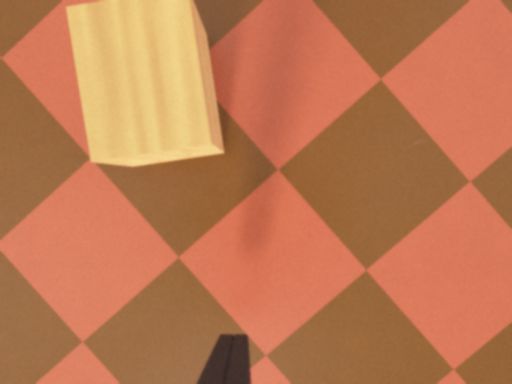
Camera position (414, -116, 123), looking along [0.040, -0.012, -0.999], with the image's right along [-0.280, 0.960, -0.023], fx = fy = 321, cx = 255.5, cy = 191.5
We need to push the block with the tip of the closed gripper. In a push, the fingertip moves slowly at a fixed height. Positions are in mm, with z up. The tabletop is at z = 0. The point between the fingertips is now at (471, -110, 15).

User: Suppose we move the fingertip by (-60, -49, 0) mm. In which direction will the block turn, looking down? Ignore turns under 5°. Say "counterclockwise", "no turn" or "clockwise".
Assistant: clockwise
